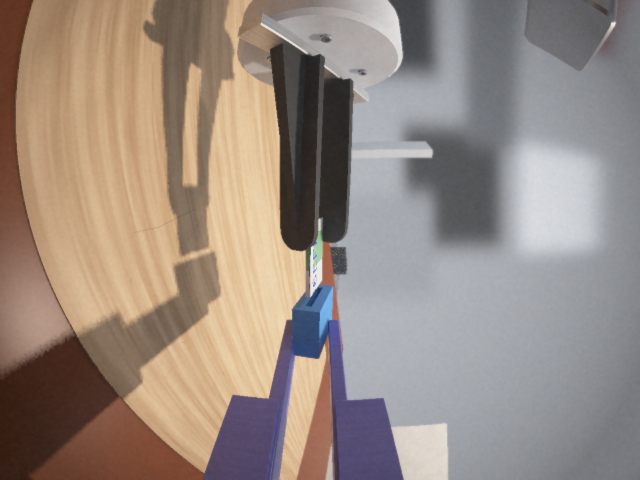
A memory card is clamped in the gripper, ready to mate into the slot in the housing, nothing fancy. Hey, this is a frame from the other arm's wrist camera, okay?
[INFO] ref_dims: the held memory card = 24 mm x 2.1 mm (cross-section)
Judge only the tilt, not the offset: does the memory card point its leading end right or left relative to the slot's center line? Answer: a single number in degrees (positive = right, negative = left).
0
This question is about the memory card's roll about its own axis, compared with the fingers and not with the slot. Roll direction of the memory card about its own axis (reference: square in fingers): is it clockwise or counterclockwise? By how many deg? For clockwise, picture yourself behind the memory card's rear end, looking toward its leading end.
Counterclockwise, 22 deg
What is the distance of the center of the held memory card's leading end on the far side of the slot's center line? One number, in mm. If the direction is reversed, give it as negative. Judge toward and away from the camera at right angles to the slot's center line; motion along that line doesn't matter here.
0.1
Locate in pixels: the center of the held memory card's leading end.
[314, 288]
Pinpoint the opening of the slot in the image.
[314, 296]
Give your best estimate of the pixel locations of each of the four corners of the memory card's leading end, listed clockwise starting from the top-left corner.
[317, 280], [321, 280], [310, 297], [305, 297]
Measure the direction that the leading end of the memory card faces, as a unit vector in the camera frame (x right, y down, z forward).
[-0.02, 0.99, 0.15]
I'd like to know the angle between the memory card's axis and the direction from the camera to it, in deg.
70 deg
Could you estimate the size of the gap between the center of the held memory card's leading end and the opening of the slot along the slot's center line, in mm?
3.9 mm
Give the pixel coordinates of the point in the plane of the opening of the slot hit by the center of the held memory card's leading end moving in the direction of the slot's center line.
[314, 296]
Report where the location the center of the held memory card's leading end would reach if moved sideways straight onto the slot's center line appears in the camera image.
[314, 288]
